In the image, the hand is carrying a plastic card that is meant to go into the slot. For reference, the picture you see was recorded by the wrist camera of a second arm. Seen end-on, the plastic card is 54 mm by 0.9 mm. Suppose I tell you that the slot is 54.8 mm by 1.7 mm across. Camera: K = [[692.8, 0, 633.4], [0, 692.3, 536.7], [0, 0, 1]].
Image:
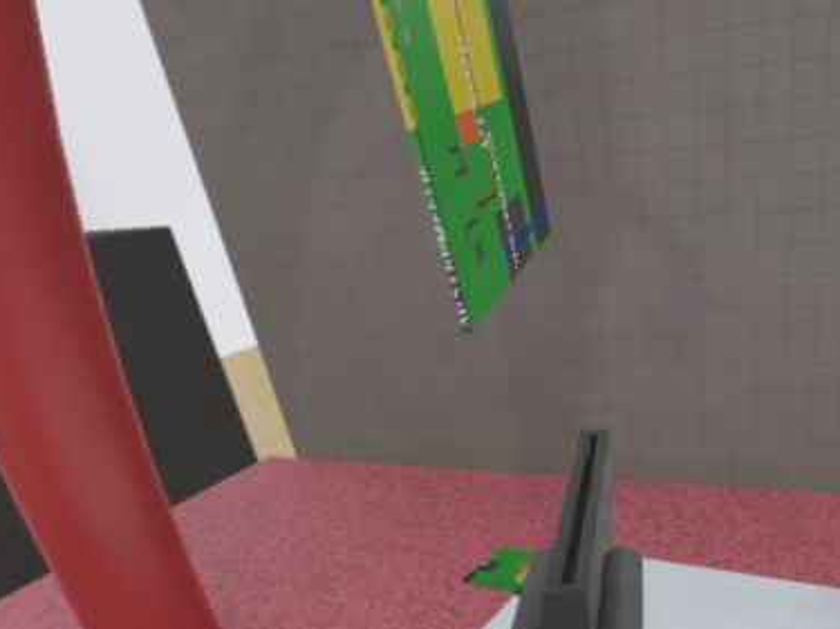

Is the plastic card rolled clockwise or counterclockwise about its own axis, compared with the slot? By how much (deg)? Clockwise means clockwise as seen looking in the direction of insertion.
clockwise, 5 degrees

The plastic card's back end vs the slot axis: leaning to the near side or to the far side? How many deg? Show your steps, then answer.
If it were straight, the plastic card would be seen about 82° from end-on
It's seen about 77° from end-on
Its back end leans 82 - 77 = 5° to the near side, so its tip points to the far side
Answer: near side, 5 degrees

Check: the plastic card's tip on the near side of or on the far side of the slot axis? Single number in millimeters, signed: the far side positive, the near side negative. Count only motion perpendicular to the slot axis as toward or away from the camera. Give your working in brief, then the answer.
Tip at (516, 274), slot at (582, 491)
Gap along the axis ≈ 32.7 mm
Pushed straight in, it lands at (536, 462)
Its miss has a component of 32.5 px to the far side
Scale that way ≈ 2.36 px/mm
Offset = 32.5 / 2.36 = 13.8 mm
Answer: 13.8

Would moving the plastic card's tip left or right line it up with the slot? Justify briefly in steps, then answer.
Tip at (516, 274), slot at (582, 491)
Gap along the axis ≈ 32.7 mm
Pushed straight in, it lands at (536, 462)
Its miss has a component of 43.6 px left
Scale that way ≈ 5.73 px/mm
Offset = 43.6 / 5.73 = 7.6 mm
Answer: right

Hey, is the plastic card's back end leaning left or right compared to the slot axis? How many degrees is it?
left, 7 degrees

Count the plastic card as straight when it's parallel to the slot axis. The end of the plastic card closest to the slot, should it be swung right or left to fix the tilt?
It should be swung left.
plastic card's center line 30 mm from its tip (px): (465, 46)
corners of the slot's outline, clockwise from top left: (589, 433), (597, 433), (572, 579), (560, 579)
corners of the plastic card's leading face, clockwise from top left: (545, 235), (549, 235), (474, 330), (467, 330)
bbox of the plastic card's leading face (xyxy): [467, 235, 549, 330]
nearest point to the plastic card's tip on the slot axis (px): (568, 286)
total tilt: 8 degrees
